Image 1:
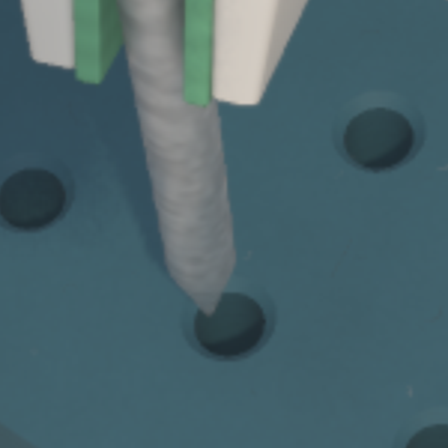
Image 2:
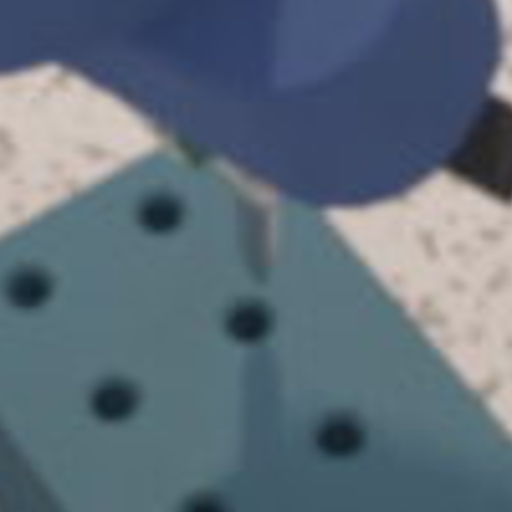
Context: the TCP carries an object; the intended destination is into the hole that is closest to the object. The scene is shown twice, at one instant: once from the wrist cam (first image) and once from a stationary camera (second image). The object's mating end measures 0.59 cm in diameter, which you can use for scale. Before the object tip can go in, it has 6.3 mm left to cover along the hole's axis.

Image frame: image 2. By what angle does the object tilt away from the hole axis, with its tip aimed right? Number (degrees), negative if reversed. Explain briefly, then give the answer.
Tip at (260, 285)
10 mm back along its center line: (258, 245)
If it were straight, that would be at (258, 245)
The difference has a component of 0.3 px left
At about 6.88 px/mm, that's 0.3 / 6.88 = 0.0 mm
Its top leans asin(0.0 / 10) = 0° that way
So: 0
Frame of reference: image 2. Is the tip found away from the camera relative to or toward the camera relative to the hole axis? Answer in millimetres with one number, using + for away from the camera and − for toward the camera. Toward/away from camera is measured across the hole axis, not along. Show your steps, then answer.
Image 2: tip at (260, 285), hole at (248, 321)
Image 1: tip at (209, 310), hole at (228, 318)
Let g be the gap along the axis, d the offset away from image 2's camera, and s the offset to the right in image 2
s ≈ 2.2 mm
In image 2 it looks 5.1 mm out along the axis: 0.56 g + 0.83 d = 5.1
In image 1 it looks 0.9 mm out along the axis: 0.48 g - 0.85 d - 0.22 s = 0.9
Solving: g = 6.3 mm, d = 1.9 mm
So: 1.9
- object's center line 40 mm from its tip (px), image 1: (164, 27)
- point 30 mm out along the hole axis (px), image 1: (201, 130)
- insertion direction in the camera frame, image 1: [0.09, 0.29, 0.95]
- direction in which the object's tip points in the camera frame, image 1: [0.09, 0.29, 0.95]
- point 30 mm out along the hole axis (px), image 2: (241, 201)
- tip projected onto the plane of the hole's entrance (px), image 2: (262, 309)
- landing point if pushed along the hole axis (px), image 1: (214, 343)
